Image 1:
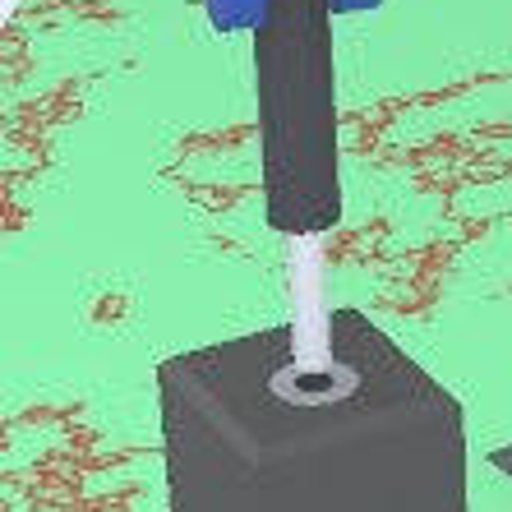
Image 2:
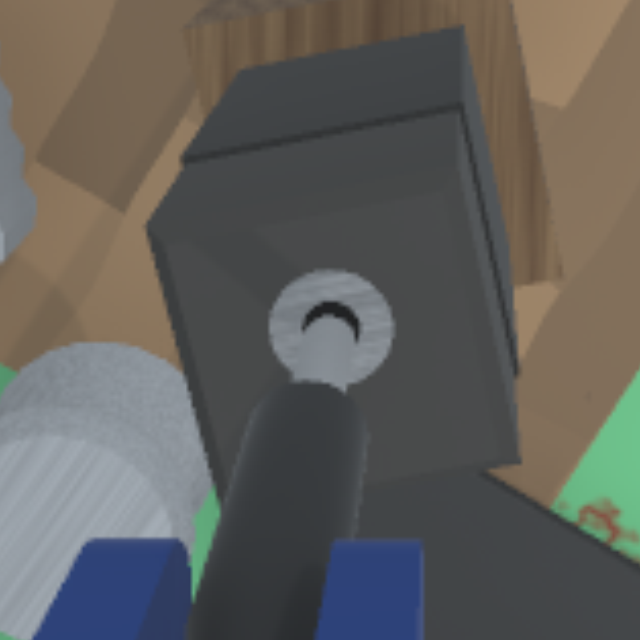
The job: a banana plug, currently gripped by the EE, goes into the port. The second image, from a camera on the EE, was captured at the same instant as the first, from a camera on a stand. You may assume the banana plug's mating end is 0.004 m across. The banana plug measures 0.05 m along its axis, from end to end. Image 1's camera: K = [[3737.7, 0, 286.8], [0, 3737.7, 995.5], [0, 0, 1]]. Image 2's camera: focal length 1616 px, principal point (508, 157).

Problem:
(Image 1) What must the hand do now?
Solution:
It's lined up and straight, so push it straight in.
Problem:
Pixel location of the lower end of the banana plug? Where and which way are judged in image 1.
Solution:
(313, 368)
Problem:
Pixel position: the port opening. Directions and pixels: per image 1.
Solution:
(314, 382)
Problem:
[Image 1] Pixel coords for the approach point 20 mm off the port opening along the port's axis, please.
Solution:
(304, 215)
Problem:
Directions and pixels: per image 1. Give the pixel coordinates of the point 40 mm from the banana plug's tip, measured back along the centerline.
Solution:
(291, 19)
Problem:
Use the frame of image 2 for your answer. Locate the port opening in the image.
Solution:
(331, 328)
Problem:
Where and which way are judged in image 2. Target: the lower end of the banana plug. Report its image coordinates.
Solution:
(329, 337)
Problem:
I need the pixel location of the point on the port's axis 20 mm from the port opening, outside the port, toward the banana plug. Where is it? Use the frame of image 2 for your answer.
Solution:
(307, 434)
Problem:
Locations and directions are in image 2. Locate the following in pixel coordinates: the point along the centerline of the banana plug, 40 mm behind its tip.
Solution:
(269, 609)
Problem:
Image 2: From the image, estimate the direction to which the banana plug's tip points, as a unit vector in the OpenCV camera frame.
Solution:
[-0.03, -0.26, 0.97]
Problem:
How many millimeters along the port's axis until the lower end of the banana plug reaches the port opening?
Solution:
1.7 mm
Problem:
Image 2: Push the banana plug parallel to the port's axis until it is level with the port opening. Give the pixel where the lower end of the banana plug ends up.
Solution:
(331, 330)
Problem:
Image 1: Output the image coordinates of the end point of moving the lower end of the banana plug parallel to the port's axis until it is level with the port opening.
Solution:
(314, 382)
